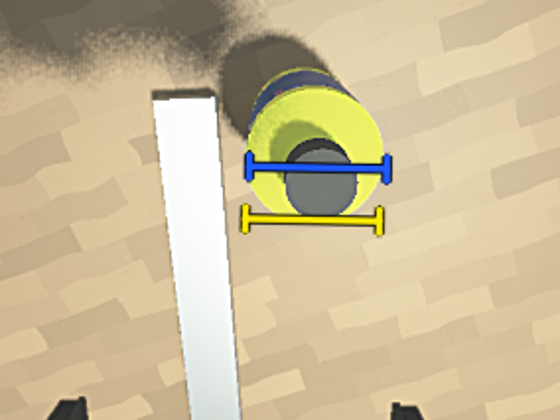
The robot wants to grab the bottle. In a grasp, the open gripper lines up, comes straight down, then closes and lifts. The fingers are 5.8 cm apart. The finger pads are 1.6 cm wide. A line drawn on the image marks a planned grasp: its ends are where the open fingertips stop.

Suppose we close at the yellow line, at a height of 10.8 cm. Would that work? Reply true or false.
false
